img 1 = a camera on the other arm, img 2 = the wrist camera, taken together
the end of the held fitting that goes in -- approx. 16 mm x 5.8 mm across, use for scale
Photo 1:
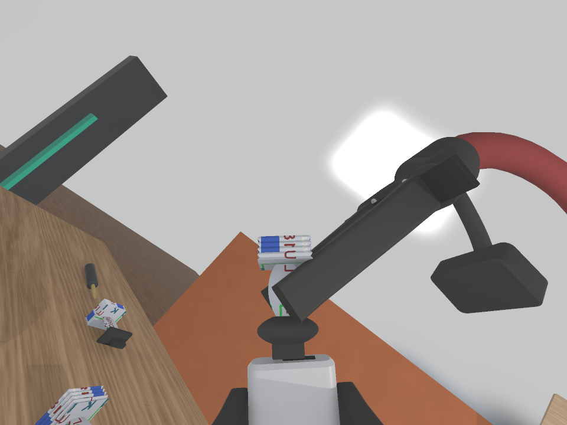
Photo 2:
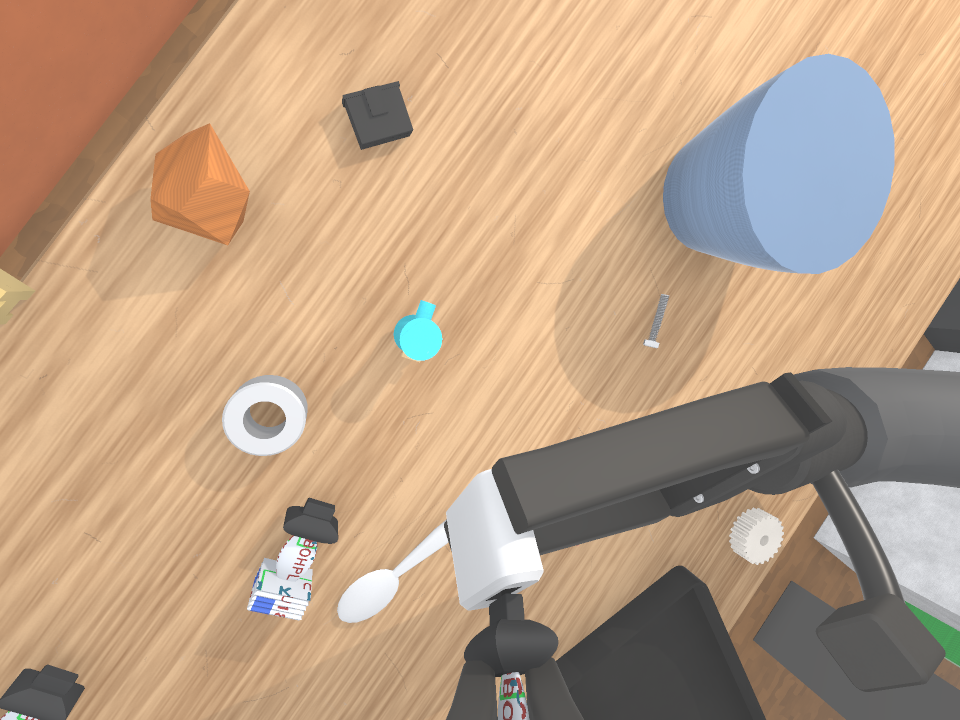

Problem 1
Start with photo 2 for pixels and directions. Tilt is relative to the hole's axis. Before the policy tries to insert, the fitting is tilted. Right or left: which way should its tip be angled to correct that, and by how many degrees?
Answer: Left, 9 degrees
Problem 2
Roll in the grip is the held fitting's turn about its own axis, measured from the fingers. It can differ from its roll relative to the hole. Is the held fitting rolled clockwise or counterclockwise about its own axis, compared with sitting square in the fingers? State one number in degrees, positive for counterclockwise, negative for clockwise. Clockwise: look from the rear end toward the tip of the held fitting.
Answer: -22
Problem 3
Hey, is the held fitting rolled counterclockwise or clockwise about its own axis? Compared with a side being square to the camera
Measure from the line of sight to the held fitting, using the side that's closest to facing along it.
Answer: Clockwise
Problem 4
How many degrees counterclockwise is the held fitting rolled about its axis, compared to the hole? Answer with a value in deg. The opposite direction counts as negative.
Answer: 2
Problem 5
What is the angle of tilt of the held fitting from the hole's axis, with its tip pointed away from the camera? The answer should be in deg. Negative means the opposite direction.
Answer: 5
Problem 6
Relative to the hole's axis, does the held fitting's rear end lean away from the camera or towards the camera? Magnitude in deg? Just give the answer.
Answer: Towards, 5°
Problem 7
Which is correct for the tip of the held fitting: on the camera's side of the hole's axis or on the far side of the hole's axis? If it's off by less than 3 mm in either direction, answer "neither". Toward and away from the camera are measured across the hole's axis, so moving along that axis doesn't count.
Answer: Far side
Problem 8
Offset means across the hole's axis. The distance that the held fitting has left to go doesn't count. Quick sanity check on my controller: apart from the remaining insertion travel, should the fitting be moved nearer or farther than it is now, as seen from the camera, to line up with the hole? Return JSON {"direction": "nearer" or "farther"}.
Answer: {"direction": "nearer"}
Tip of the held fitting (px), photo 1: (288, 358)
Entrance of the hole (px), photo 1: (298, 358)
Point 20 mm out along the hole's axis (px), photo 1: (296, 316)
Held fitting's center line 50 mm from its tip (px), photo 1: (284, 258)
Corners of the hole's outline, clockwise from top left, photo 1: (282, 357), (314, 355), (315, 359), (282, 361)
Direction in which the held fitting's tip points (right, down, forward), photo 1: [0.04, 0.92, -0.39]
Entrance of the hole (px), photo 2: (503, 594)
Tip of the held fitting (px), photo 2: (505, 599)
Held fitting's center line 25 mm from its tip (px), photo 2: (511, 698)
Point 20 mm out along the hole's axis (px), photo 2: (519, 671)
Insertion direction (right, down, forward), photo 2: [-0.19, -0.80, 0.57]
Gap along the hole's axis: 0.9 mm
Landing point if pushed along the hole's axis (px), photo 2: (504, 596)
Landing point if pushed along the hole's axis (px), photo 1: (288, 360)
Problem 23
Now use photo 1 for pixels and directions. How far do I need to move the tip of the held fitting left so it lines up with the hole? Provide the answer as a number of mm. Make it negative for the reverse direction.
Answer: -5.2
